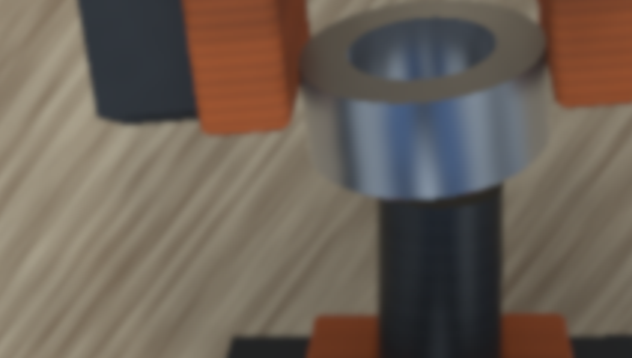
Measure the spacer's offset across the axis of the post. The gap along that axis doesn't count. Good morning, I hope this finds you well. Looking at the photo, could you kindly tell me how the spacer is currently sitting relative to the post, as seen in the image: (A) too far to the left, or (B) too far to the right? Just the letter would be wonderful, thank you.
A

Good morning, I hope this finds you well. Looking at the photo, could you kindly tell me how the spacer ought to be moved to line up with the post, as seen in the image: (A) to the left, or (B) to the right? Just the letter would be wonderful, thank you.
B

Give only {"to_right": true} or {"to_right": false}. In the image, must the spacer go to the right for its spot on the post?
{"to_right": true}

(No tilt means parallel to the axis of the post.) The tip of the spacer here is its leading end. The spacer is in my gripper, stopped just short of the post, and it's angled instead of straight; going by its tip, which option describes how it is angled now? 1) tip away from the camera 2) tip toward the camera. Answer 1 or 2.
1

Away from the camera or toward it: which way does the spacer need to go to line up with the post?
away

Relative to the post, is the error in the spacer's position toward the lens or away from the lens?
Toward the lens

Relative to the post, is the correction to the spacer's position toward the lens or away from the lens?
Away from the lens

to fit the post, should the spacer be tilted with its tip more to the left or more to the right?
left
